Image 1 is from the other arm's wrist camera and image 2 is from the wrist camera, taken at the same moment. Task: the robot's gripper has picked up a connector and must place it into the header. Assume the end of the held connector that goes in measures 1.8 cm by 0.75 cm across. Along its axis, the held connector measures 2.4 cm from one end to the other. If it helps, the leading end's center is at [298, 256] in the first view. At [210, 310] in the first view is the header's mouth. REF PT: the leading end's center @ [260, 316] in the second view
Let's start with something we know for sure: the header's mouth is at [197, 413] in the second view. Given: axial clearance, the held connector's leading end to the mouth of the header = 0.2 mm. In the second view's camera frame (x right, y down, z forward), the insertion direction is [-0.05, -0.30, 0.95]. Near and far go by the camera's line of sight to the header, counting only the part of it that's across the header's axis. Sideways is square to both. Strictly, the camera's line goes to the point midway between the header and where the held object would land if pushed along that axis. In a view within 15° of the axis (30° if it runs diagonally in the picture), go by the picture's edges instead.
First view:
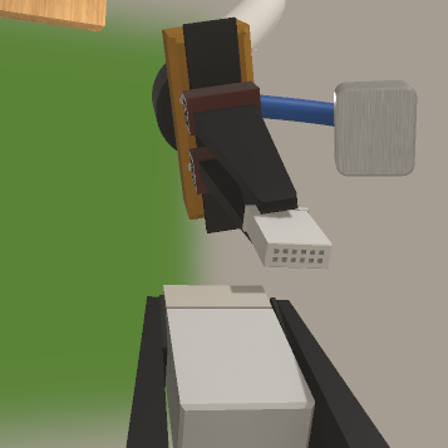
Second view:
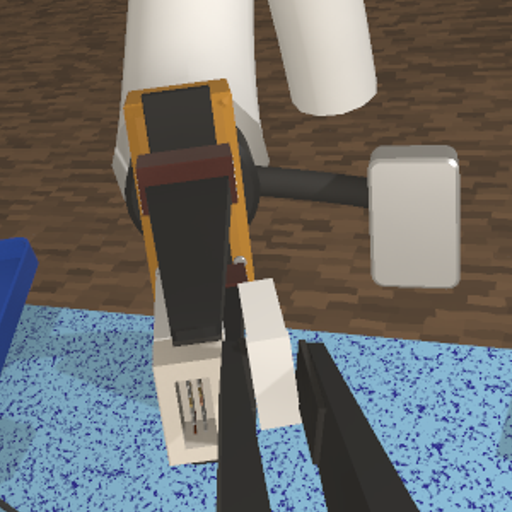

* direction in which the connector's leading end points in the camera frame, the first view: [0.07, 0.30, -0.95]
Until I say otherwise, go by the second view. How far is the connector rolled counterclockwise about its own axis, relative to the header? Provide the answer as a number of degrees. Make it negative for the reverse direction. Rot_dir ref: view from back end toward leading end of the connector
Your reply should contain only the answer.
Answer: 2
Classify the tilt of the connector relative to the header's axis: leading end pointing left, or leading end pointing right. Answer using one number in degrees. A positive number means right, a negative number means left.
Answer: 0
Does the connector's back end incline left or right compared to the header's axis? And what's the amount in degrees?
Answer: 0°
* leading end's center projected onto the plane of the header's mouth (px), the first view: [298, 256]
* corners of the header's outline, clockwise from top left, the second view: [174, 382], [209, 377], [219, 444], [185, 449]
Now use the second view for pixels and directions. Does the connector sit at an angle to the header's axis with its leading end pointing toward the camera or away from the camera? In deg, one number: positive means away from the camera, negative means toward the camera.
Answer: 0
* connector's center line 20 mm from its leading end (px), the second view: [271, 370]
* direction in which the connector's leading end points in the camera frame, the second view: [-0.05, -0.30, 0.95]
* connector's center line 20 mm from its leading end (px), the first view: [278, 224]
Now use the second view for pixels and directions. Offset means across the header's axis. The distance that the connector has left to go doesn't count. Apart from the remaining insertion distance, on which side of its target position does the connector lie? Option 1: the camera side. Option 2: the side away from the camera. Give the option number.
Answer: 1
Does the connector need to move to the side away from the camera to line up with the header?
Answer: Yes
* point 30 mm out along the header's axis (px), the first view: [196, 257]
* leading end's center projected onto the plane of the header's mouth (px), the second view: [260, 316]
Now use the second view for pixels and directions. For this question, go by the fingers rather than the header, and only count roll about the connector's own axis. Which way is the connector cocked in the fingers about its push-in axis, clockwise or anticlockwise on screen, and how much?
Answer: anticlockwise, 12°
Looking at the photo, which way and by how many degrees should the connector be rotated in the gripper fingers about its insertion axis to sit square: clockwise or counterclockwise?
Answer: clockwise, 12°
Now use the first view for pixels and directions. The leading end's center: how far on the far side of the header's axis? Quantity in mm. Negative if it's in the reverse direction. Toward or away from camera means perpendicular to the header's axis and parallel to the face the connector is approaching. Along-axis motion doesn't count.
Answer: -5.3
